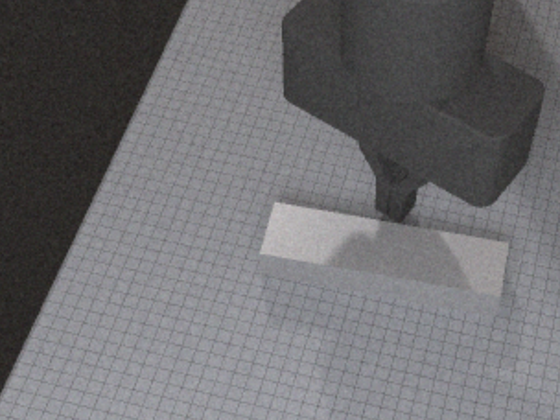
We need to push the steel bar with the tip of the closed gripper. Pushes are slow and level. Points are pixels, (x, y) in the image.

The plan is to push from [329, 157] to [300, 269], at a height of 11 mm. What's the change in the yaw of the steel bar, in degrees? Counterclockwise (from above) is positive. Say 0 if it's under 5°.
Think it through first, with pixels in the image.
In the image, it goes mostly down.
The center of mass is at [384, 258].
The push's line passes left of the center of mass.
Pushing down, left of the center of mass, turns it counterclockwise.
Answer: 32
